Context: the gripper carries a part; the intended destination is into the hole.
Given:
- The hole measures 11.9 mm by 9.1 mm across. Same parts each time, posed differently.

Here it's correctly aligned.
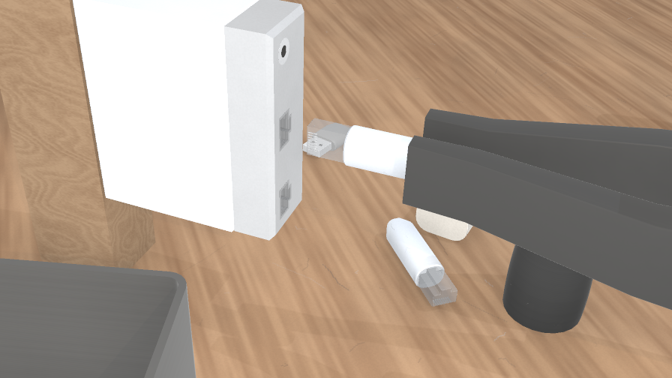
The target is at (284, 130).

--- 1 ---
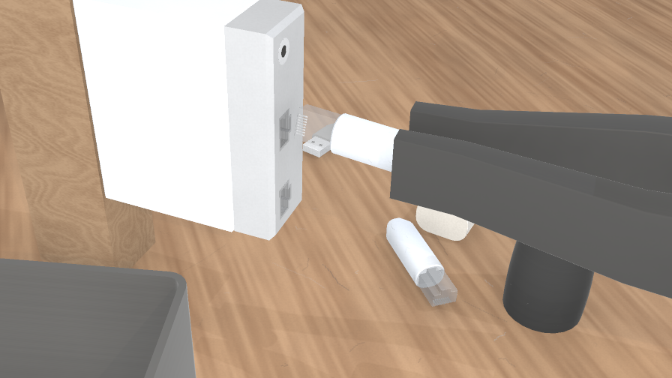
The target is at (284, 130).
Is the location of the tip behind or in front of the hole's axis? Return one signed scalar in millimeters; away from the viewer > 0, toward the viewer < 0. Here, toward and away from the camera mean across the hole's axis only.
-1.7
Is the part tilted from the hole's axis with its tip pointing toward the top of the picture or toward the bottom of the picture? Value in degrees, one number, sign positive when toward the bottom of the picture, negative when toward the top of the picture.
-5
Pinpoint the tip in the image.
(300, 121)
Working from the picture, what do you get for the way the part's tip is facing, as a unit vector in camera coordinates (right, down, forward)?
[-0.90, -0.31, 0.31]
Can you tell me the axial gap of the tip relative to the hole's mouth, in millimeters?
5.9 mm

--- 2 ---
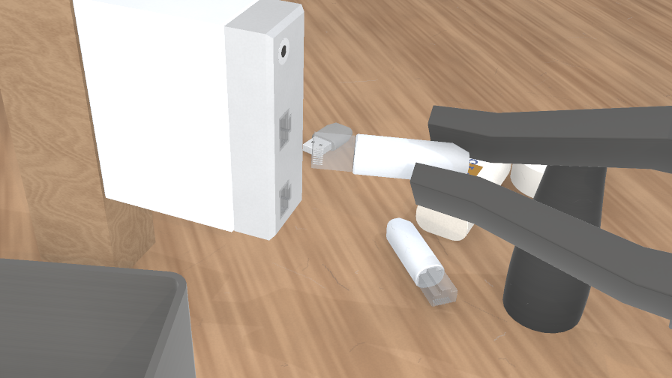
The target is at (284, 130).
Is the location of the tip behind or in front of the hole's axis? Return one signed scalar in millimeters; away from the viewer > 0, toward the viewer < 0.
-1.4
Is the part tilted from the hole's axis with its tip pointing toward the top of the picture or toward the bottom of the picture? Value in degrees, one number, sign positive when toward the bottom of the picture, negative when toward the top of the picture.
7
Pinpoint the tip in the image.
(312, 149)
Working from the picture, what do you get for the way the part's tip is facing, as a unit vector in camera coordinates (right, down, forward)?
[-1.00, -0.10, 0.00]
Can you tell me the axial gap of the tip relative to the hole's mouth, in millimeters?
12.8 mm

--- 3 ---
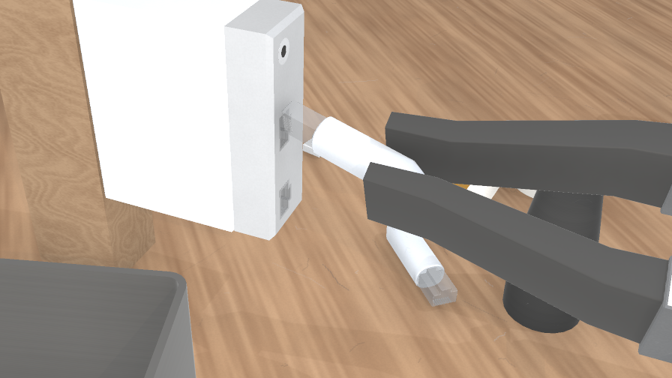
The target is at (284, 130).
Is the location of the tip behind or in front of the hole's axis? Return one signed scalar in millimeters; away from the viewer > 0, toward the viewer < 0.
-3.5
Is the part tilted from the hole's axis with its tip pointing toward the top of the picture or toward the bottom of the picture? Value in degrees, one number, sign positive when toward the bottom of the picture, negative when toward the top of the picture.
-15
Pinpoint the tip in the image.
(288, 115)
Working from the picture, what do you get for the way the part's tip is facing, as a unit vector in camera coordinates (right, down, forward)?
[-0.81, -0.47, 0.35]
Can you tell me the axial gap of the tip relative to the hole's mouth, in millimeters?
1.8 mm

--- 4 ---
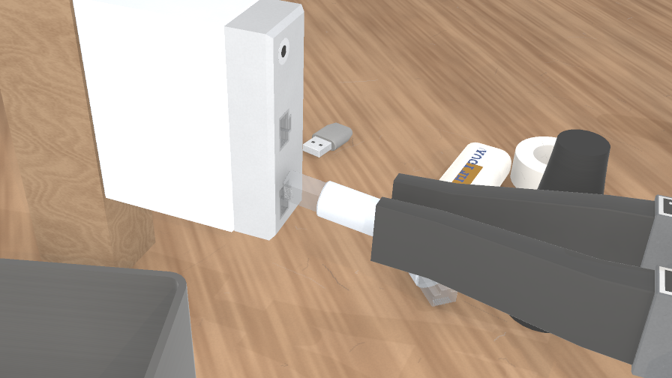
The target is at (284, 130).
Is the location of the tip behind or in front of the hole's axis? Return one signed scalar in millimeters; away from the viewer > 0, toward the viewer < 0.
13.5
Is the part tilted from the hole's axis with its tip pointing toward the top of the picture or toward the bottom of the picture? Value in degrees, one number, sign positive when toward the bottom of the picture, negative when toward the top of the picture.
-6
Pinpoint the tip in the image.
(286, 184)
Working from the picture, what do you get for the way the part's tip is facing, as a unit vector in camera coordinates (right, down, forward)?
[-0.92, -0.34, 0.20]
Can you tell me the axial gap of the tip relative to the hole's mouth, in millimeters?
1.0 mm

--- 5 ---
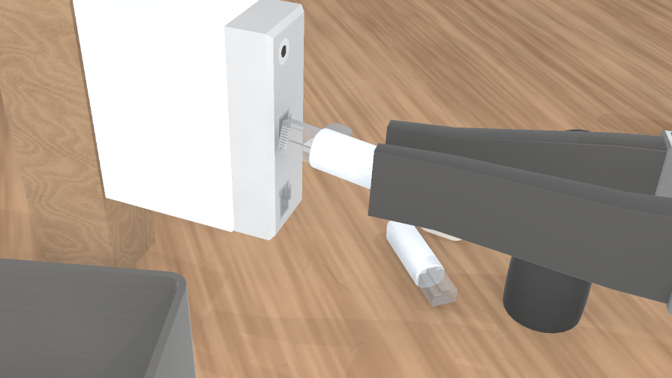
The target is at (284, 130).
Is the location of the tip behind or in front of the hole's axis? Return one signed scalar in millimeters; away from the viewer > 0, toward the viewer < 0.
-1.9
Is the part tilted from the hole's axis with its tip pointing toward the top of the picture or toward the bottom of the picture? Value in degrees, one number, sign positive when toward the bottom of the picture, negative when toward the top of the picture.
-6
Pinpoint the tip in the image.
(284, 134)
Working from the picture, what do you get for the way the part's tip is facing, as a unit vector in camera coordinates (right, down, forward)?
[-0.84, -0.33, 0.42]
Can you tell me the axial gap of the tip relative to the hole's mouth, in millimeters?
1.1 mm

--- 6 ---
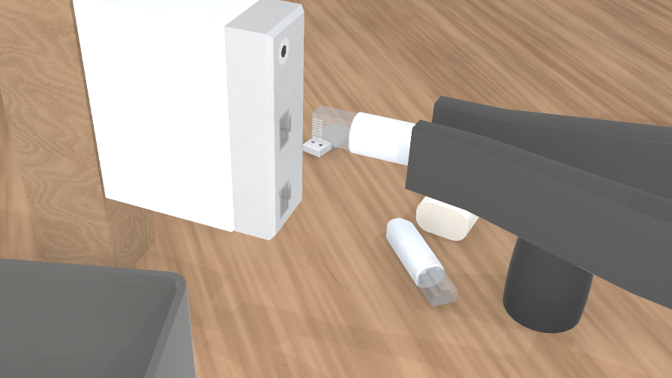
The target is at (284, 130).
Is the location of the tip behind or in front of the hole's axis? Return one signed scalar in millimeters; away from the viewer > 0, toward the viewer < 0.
-2.6
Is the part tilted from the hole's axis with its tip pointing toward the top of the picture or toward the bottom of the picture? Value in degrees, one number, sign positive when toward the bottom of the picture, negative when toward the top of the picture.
0
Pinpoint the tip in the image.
(314, 123)
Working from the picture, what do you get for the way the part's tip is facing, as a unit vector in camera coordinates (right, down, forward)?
[-0.93, -0.23, 0.28]
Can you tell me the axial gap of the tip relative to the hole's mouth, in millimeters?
11.9 mm

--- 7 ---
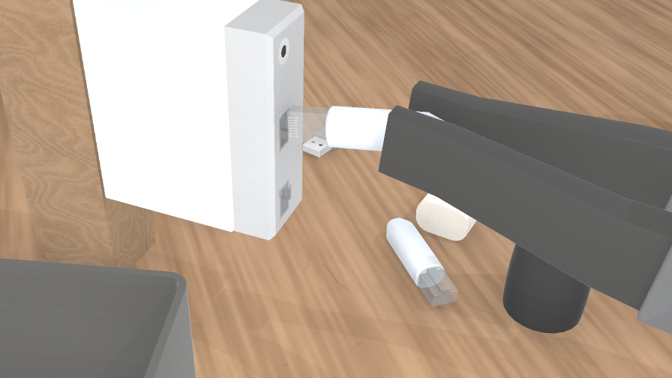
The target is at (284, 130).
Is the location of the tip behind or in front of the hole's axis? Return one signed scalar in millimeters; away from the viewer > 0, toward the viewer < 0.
-1.9
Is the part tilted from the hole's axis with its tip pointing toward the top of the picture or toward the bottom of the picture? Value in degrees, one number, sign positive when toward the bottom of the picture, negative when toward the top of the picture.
8
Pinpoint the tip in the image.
(290, 123)
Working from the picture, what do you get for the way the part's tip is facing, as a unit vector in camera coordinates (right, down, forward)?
[-0.96, -0.09, 0.25]
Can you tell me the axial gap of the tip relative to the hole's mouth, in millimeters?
2.4 mm
